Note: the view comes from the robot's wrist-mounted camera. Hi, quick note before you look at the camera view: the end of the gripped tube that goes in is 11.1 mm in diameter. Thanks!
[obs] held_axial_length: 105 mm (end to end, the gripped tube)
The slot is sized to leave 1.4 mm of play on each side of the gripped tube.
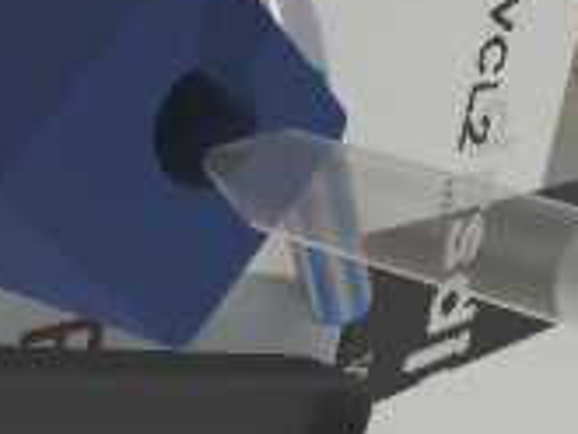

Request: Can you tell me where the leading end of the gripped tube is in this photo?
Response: [213, 160]
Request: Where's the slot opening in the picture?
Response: [207, 127]
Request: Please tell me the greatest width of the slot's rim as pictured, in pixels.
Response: 129 px
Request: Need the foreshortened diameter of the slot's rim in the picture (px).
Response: 99 px
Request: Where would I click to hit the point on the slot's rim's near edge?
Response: [157, 112]
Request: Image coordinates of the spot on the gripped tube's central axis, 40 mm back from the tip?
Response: [496, 244]
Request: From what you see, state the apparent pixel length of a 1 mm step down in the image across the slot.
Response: 9.3
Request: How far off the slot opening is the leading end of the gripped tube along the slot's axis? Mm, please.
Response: 1.4 mm
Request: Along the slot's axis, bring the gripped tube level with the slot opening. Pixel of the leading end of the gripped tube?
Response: [203, 157]
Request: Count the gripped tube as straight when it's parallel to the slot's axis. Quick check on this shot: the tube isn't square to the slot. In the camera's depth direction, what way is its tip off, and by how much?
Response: Away from the camera, 3°
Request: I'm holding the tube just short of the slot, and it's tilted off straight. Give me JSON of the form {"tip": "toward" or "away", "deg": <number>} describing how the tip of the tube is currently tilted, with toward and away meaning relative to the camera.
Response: {"tip": "away", "deg": 3}
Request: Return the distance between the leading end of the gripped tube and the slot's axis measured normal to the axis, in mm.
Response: 3.4 mm
